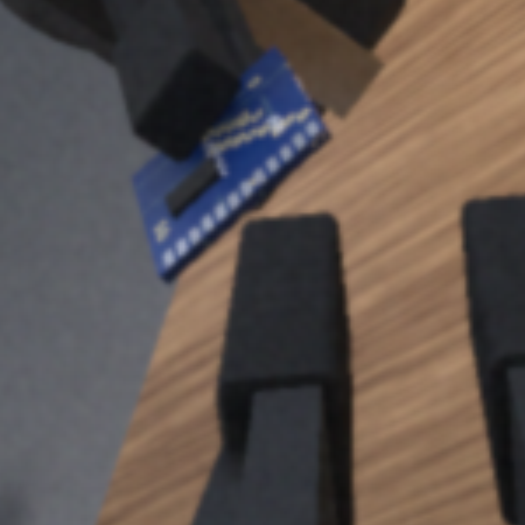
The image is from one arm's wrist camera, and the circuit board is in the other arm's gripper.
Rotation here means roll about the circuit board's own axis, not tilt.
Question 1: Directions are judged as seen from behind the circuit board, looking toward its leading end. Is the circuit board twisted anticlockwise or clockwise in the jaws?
Anticlockwise
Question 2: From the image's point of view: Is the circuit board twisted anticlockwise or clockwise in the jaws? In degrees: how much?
Clockwise, 11.4 deg
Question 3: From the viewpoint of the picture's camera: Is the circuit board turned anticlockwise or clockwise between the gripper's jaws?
Clockwise
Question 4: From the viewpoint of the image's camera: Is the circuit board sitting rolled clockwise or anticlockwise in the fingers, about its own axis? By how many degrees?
Clockwise, 11.4 deg
